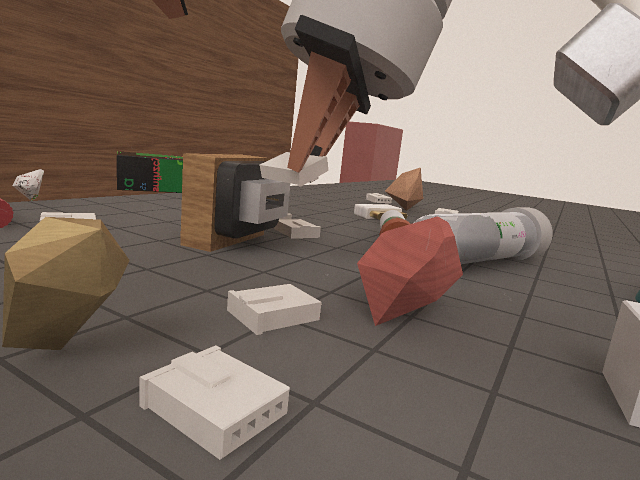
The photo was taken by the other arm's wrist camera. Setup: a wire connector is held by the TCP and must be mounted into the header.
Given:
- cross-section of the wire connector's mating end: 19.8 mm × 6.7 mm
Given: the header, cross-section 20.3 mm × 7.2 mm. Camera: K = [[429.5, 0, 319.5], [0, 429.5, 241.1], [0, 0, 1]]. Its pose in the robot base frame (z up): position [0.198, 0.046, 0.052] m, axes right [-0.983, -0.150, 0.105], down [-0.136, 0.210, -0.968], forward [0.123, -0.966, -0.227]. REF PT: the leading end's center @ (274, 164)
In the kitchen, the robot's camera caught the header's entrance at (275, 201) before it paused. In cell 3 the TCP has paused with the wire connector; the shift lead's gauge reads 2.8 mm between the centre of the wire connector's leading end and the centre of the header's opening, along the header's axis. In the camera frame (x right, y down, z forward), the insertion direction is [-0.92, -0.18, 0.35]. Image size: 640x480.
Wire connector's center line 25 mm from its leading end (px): (313, 170)
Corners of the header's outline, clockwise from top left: (266, 196), (284, 193), (283, 206), (265, 210)
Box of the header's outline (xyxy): [265, 193, 284, 210]
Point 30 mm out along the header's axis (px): (327, 210)
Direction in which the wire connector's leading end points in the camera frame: [-0.79, -0.22, 0.57]
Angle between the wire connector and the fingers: 79 degrees
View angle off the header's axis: 63 degrees
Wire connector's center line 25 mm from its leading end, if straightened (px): (320, 170)
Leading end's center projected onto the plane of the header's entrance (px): (269, 163)

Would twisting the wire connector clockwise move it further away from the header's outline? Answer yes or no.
No

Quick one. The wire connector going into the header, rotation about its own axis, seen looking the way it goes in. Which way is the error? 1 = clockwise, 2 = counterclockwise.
2

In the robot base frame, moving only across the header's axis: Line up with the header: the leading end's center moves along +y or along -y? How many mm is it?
-y, 9 mm

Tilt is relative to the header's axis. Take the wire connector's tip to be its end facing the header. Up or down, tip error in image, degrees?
Up 2°

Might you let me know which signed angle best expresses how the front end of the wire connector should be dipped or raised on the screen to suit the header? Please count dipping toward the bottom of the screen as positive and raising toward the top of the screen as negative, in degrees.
+2°

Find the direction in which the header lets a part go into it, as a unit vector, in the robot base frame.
[0.97, -0.24, 0.00]

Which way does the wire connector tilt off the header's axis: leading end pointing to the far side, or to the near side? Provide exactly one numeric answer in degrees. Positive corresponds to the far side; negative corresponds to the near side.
15

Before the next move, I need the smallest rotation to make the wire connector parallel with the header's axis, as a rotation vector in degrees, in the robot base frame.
[0, 0, 15]

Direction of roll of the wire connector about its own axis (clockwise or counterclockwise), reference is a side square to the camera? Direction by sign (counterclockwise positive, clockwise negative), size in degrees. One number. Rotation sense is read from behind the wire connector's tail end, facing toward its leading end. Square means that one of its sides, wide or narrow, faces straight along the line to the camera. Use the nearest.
25

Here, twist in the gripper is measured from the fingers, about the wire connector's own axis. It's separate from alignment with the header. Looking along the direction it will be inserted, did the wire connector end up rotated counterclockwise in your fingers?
Yes

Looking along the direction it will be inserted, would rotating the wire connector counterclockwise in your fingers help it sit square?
No

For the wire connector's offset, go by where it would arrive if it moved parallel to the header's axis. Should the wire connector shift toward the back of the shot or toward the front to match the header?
Toward the back
